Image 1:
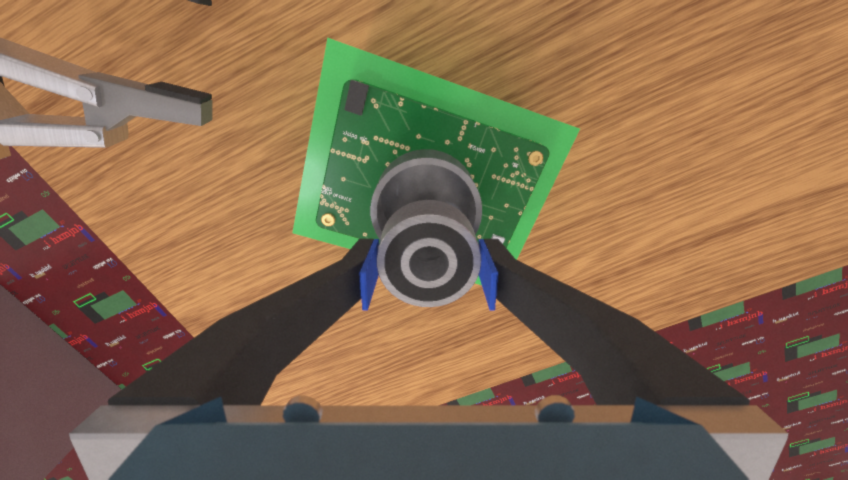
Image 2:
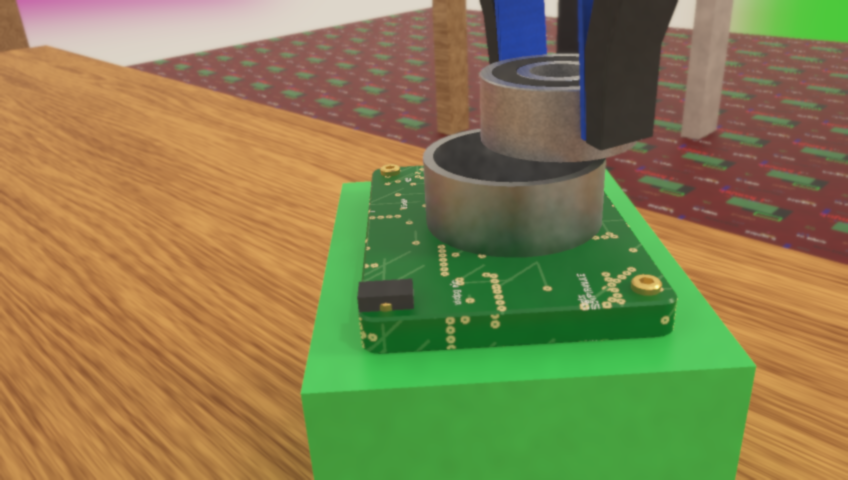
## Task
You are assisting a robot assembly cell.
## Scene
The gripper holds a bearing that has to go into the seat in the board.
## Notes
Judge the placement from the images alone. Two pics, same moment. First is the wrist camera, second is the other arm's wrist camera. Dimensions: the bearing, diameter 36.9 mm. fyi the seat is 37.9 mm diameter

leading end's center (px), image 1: (428, 244)
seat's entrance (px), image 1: (426, 213)
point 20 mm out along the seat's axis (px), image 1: (427, 235)
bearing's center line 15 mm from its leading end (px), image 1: (428, 263)
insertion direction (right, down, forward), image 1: [-0.02, -0.42, 0.91]
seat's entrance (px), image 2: (513, 152)
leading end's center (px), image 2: (557, 136)
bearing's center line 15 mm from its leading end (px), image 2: (559, 73)
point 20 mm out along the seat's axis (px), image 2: (513, 67)
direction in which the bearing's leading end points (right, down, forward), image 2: [0.05, 0.90, 0.44]
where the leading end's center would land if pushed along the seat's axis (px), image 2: (557, 144)
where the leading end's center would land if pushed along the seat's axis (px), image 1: (428, 242)
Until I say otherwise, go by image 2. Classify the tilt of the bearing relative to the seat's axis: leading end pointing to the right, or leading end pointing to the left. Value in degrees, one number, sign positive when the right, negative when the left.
0.0
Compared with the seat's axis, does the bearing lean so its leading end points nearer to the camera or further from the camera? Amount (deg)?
0.0°
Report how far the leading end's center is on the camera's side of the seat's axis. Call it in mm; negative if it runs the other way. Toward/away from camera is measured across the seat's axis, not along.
-6.3
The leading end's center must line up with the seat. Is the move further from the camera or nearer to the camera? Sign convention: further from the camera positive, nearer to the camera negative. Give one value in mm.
-6.3
